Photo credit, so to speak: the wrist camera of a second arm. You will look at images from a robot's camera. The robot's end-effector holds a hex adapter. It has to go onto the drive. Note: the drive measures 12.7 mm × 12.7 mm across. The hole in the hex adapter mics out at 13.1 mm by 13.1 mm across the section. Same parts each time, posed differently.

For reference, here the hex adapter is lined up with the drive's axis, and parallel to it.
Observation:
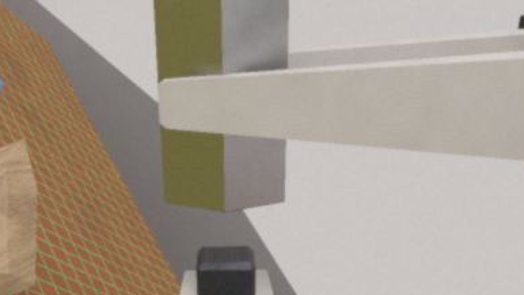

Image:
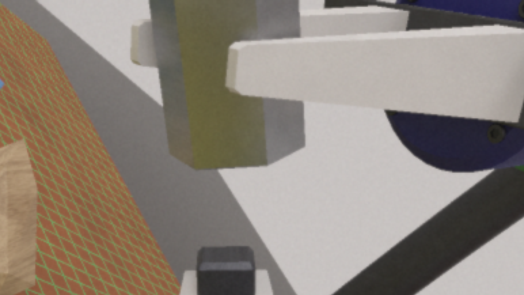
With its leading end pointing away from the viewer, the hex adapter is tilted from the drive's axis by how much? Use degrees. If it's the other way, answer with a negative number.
2

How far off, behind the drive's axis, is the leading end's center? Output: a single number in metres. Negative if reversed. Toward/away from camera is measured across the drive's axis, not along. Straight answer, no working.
0.000

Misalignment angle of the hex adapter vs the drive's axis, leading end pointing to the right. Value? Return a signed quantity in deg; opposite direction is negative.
5

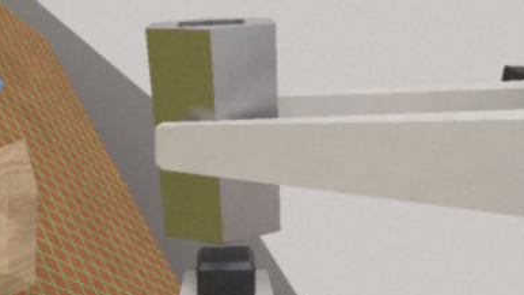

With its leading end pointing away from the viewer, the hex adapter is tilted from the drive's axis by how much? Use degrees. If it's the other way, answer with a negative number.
0

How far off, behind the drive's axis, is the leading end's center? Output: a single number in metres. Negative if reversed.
0.004

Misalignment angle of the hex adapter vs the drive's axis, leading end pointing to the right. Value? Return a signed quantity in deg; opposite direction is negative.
2

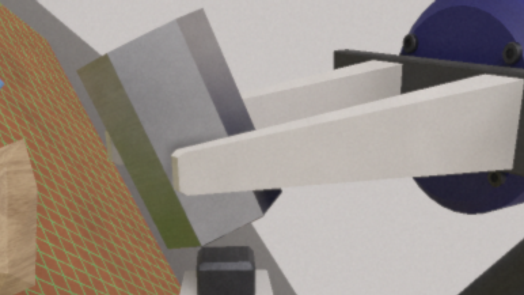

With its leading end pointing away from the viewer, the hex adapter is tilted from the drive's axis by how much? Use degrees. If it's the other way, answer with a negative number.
-4

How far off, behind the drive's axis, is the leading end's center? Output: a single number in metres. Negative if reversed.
0.004

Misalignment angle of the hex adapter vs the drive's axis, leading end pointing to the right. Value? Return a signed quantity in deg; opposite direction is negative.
24

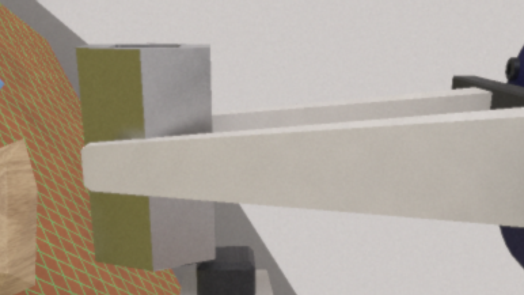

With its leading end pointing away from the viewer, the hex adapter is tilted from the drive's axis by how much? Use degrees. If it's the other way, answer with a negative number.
-3

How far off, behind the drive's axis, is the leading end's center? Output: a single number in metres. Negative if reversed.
-0.003

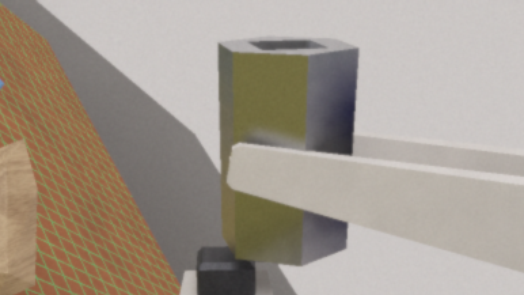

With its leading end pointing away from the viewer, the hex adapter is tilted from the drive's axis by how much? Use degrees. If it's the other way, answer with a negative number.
2

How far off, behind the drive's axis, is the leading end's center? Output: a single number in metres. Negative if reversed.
0.001

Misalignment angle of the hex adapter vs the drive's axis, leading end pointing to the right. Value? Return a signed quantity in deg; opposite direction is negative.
0

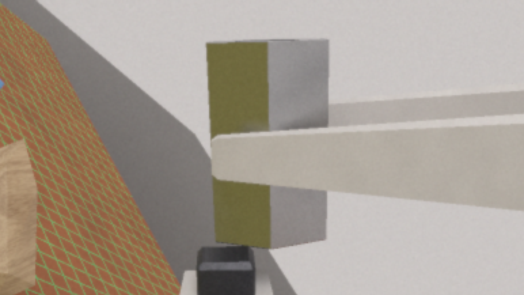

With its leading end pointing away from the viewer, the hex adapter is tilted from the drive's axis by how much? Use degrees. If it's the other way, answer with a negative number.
-4

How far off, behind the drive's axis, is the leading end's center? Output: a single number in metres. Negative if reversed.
0.008

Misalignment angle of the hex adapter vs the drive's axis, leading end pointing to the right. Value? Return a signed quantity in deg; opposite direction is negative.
2
